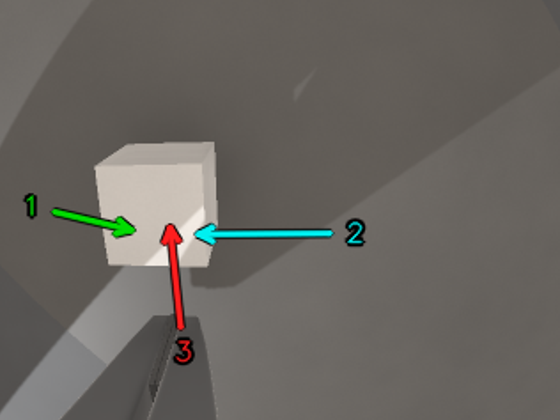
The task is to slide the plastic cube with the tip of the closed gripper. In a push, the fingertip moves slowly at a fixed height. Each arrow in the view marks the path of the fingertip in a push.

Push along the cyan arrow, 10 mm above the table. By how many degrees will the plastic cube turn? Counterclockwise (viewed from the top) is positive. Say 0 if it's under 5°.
-33
